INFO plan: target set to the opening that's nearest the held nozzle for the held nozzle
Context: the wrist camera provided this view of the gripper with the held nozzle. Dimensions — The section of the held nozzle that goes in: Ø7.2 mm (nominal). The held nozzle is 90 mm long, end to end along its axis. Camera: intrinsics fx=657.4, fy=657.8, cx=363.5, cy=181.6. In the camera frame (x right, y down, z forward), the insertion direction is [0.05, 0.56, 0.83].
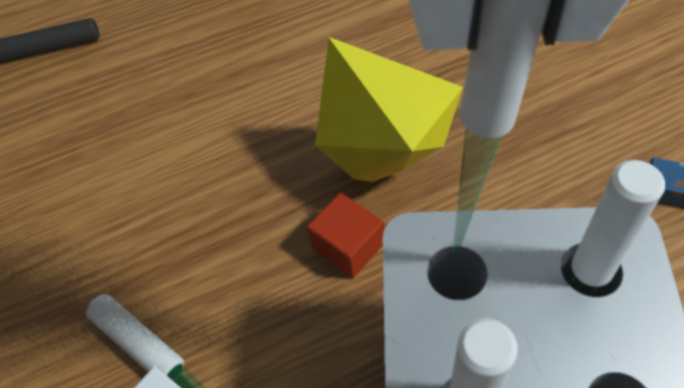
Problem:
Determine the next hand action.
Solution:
Tilt the held nozzle's top 3° left, pivoting on its tip. Move the held nozzle 3.4 mm towards the camera. Then guide it straight in.

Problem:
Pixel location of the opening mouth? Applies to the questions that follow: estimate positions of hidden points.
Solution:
(457, 272)

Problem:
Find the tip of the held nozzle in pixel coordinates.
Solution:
(455, 251)

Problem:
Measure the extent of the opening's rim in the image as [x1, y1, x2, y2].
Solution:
[427, 245, 487, 300]

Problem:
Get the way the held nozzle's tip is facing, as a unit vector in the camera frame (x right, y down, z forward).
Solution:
[0.01, 0.56, 0.83]

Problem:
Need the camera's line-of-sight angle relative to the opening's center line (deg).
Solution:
26°

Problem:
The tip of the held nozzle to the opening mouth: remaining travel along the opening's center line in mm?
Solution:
4.4 mm

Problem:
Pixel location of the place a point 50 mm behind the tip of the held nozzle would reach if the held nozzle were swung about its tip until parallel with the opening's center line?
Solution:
(473, 121)
